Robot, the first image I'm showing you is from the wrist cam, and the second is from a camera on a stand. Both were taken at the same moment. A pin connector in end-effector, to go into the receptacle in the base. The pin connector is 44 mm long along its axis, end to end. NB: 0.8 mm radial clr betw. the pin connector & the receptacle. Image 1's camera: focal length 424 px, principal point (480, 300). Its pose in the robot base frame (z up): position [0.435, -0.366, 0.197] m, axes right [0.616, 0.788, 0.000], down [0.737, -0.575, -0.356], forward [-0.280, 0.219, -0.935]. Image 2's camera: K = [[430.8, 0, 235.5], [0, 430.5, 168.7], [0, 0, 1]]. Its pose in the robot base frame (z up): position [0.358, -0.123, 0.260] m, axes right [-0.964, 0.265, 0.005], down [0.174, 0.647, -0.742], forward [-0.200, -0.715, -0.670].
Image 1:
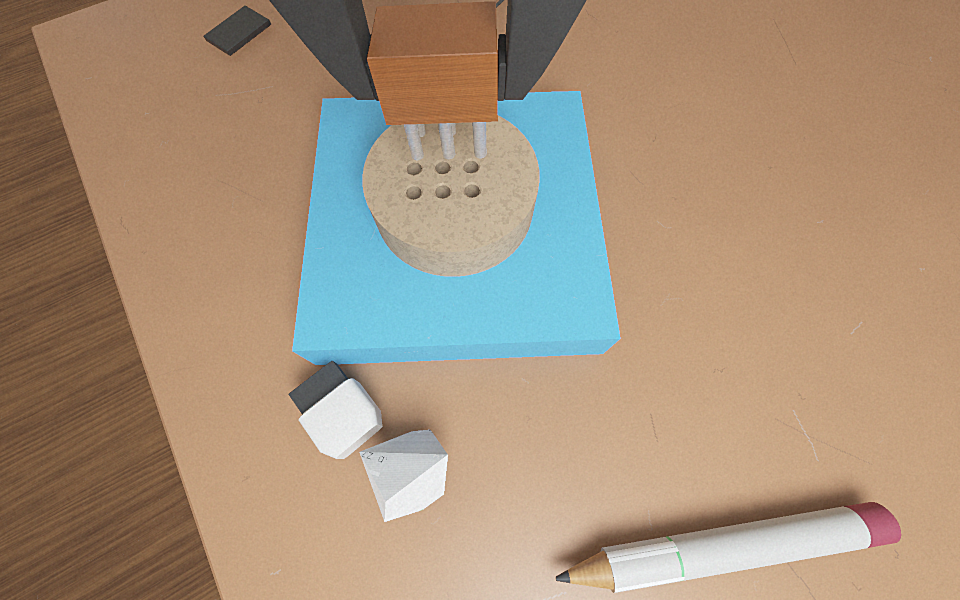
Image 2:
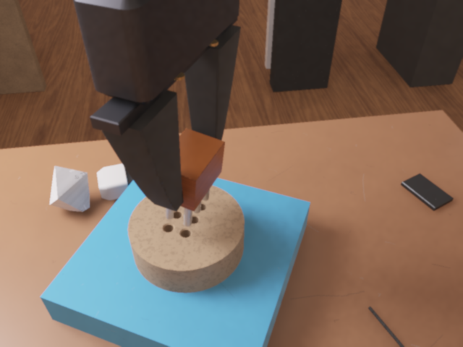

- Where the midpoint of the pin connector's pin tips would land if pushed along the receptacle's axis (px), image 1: (452, 168)

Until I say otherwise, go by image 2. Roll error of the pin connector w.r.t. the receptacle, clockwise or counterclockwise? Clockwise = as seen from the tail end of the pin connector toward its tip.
Clockwise

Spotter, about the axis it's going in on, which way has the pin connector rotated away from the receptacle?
Clockwise
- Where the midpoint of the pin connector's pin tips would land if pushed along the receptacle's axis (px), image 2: (189, 223)
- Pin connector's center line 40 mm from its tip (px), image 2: (190, 157)
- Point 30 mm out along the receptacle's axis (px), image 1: (435, 125)
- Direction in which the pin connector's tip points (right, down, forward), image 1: [0.04, 0.44, 0.90]
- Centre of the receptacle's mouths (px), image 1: (442, 178)
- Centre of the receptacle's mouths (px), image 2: (185, 216)

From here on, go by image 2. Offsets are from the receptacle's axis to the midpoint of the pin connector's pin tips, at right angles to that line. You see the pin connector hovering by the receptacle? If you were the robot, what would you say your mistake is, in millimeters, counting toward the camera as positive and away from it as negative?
+6 mm

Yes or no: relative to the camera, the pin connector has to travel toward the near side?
No
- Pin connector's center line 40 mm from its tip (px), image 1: (435, 40)

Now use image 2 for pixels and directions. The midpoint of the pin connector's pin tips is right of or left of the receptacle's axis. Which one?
Right

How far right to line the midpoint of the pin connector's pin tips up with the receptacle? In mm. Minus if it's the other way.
-2
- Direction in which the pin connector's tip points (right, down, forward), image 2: [-0.11, 0.74, 0.66]
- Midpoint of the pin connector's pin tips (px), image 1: (449, 143)
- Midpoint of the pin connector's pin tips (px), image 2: (187, 207)
